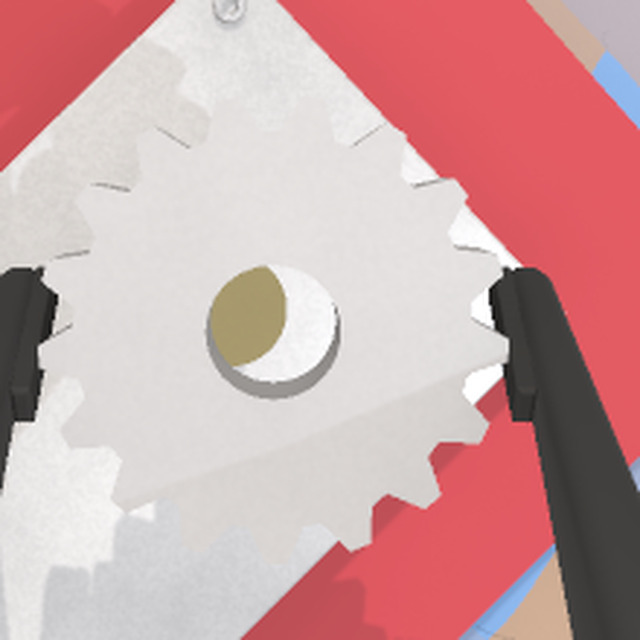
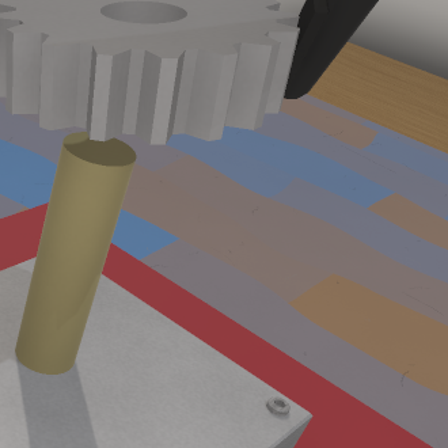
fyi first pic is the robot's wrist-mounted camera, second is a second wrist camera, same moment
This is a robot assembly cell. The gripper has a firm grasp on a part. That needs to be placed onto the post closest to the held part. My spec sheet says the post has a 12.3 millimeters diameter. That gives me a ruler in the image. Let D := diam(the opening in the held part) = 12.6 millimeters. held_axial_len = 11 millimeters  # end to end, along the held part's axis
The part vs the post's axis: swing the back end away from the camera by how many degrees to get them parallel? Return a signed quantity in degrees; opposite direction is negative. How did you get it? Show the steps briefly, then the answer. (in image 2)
Leading end at [134, 88]
10 mm back along its center line: [142, 18]
If it were straight, that would be at [153, 20]
The difference has a component of 0.0 px further from the camera
At about 1.88 px/mm, that's 0.0 / 1.88 = 0.0 mm
Its back end leans asin(0.0 / 10) = 0° that way
Answer: 0
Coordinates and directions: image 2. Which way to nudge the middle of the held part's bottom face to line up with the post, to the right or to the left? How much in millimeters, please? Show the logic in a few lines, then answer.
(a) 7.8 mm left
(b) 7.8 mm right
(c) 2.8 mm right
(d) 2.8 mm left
Leading end at [134, 88], post at [99, 148]
Gap along the axis ≈ 10.1 mm
Pushed straight on, it lands at [117, 150]
Its miss has a component of 17.4 px to the right
Scale that way ≈ 6.14 px/mm
Offset = 17.4 / 6.14 = 2.8 mm
Answer: d
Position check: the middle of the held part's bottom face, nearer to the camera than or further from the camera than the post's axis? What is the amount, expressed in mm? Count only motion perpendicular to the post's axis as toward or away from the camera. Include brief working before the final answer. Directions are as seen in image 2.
Leading end at [134, 88], post at [99, 148]
Gap along the axis ≈ 10.1 mm
Pushed straight on, it lands at [117, 150]
Its miss has a component of 2.3 px further from the camera
Scale that way ≈ 2.49 px/mm
Offset = 2.3 / 2.49 = 0.9 mm
Answer: 0.9 mm further
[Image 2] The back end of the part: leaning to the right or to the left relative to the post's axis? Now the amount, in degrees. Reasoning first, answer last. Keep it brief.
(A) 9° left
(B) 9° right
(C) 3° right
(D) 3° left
Leading end at [134, 88]
10 mm back along its center line: [142, 18]
If it were straight, that would be at [153, 20]
The difference has a component of 11.2 px to the left
At about 6.86 px/mm, that's 11.2 / 6.86 = 1.6 mm
Its back end leans asin(1.6 / 10) = 9° that way, so its leading end points to the right
Answer: A
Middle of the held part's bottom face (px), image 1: [273, 320]
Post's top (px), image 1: [231, 310]
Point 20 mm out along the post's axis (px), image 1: [258, 338]
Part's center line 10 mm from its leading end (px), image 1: [273, 331]
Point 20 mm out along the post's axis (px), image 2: [134, 18]
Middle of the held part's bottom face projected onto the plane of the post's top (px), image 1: [258, 307]
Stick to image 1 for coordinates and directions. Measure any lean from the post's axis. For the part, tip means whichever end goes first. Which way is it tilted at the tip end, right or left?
right
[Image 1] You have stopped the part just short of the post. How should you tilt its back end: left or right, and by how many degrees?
Right, 9°
